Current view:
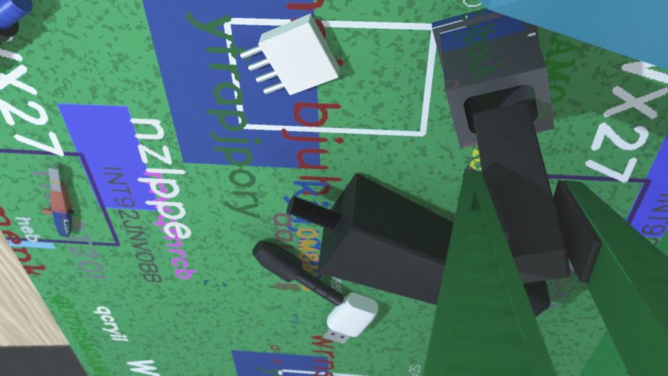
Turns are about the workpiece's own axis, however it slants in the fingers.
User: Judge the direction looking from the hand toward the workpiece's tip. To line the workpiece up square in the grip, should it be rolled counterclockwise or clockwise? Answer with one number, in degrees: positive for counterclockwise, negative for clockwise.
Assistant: -23
